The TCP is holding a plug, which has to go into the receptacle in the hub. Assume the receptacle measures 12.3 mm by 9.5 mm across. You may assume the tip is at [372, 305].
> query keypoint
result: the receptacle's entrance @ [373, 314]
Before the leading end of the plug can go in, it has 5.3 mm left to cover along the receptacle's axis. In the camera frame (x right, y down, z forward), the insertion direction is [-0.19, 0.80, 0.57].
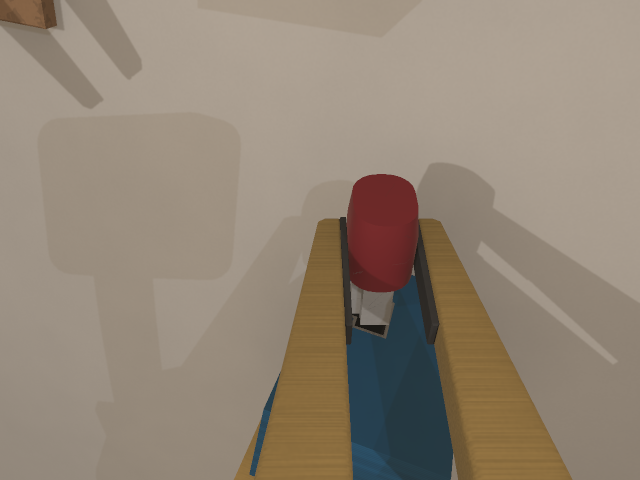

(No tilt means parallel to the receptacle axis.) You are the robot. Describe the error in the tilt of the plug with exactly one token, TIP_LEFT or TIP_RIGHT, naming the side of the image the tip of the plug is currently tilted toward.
TIP_RIGHT
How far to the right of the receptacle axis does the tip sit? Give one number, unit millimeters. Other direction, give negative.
-0.9
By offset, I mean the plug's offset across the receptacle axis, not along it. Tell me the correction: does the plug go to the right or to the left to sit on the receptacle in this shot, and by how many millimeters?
To the right, 0.9 millimeters
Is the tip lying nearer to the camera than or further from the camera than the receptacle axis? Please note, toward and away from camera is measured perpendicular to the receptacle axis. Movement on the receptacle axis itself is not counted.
Nearer
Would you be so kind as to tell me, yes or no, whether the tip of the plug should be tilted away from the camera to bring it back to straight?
No
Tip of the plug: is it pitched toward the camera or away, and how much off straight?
Away, 12°
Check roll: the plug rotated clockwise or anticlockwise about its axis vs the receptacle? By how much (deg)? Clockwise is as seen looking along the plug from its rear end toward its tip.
17° anticlockwise
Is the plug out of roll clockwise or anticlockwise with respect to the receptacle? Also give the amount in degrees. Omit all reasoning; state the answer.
17° anticlockwise
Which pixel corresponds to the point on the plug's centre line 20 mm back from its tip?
[379, 247]
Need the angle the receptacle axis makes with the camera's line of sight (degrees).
49
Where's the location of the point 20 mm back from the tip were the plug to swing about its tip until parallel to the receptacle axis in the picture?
[395, 239]
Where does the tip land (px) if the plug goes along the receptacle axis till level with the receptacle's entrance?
[367, 321]
